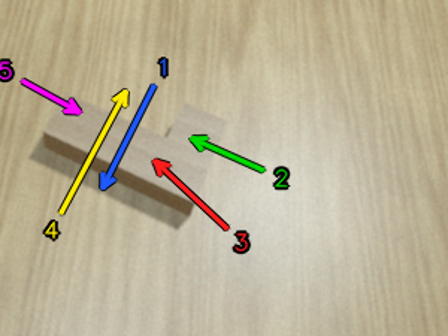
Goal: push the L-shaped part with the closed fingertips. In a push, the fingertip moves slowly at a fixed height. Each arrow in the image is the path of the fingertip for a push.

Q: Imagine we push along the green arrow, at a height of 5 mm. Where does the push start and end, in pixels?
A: From [262, 170] to [192, 138]

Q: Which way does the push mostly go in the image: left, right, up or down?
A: left

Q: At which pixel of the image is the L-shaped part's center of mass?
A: [141, 149]

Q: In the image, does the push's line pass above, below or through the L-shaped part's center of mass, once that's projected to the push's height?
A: Above it

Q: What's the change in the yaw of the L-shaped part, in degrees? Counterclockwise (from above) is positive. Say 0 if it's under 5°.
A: 12
